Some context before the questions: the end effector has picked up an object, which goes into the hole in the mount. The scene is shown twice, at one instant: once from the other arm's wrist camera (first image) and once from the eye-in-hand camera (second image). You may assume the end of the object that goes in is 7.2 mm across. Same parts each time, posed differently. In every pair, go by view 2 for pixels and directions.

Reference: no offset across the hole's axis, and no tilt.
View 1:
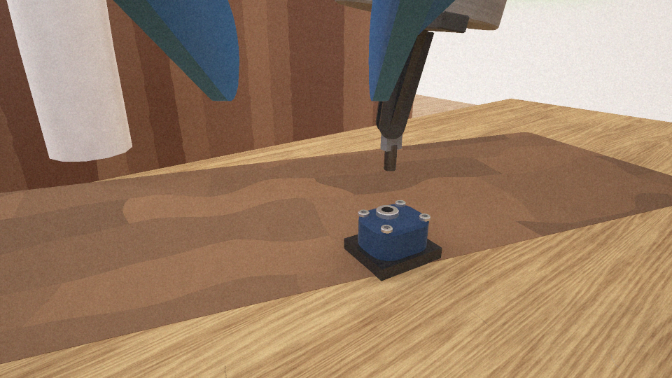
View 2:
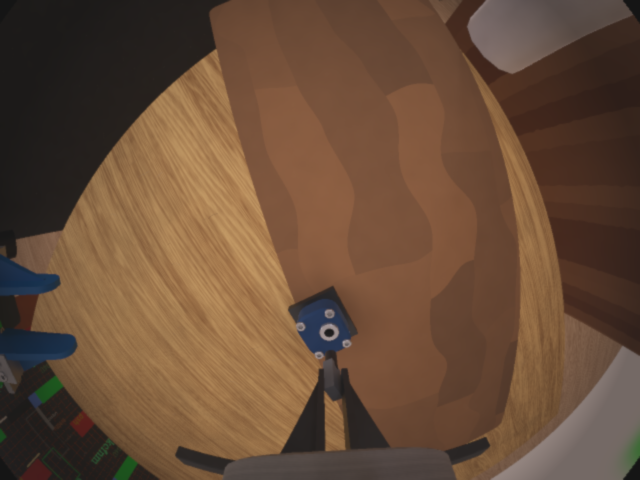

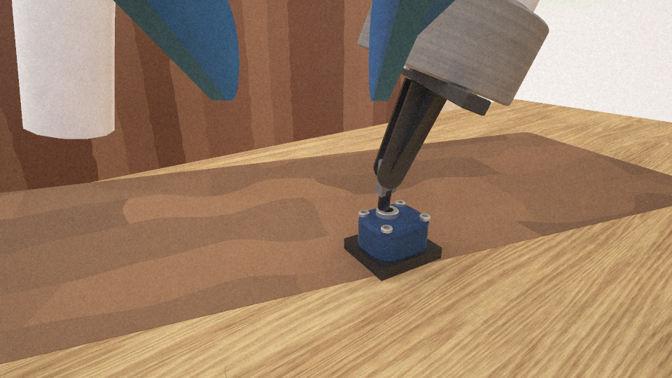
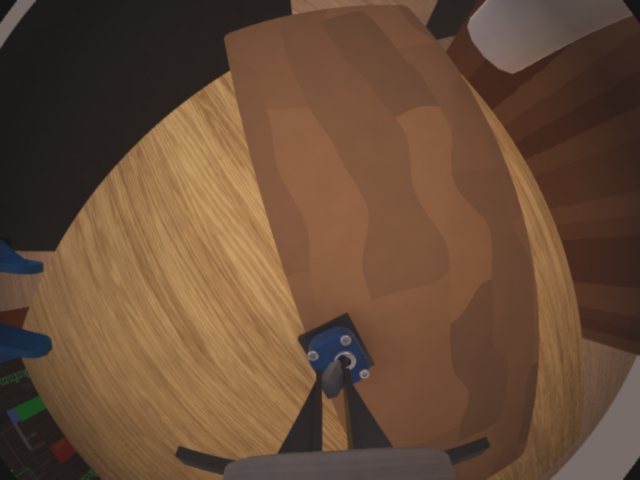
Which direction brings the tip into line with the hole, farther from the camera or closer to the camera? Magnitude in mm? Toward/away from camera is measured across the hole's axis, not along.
farther, 3.2 mm
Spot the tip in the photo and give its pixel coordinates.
(343, 360)
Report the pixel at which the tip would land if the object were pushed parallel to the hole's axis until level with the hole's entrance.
(342, 358)

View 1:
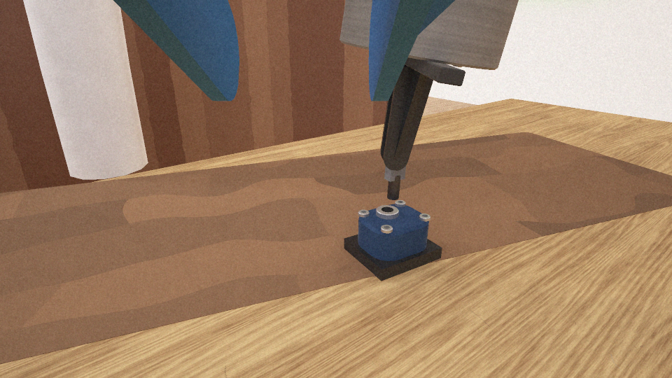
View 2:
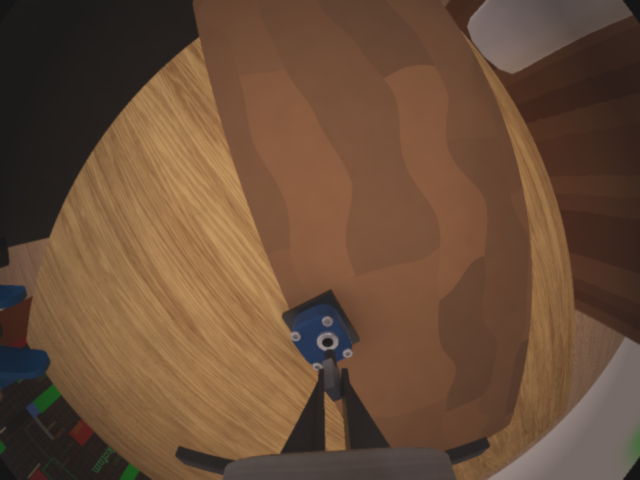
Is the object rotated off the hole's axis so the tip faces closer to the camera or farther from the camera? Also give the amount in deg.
closer, 2 degrees
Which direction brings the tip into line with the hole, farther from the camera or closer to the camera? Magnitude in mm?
closer, 3.2 mm
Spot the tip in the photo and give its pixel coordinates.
(329, 353)
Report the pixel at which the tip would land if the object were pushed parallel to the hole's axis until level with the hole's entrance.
(329, 346)

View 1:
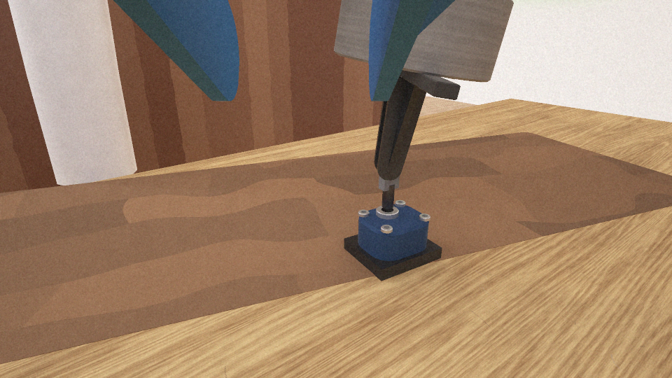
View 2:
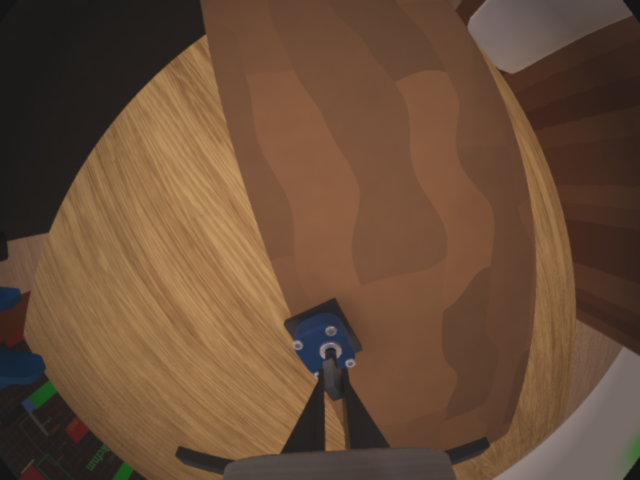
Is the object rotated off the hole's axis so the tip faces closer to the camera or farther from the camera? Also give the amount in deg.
0 degrees
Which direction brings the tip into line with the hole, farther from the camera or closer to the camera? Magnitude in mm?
0.0 mm
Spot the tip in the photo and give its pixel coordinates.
(330, 354)
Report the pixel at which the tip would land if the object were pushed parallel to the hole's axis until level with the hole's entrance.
(330, 352)

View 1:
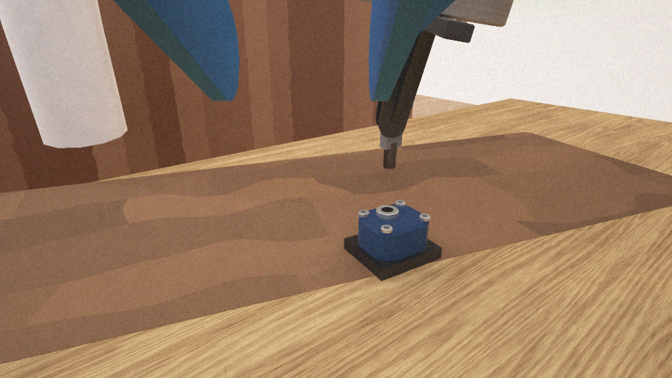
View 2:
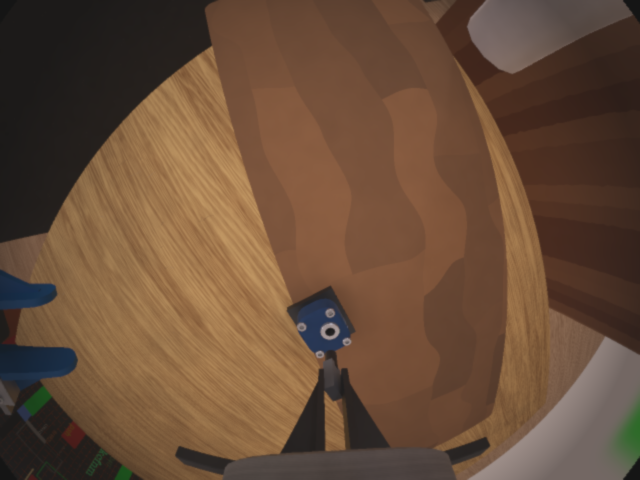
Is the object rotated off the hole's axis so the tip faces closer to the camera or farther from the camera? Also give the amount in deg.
farther, 1 degree
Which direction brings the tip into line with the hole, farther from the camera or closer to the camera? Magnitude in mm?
farther, 1.8 mm
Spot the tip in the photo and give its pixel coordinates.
(330, 354)
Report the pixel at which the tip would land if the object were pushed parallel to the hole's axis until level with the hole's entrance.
(325, 330)
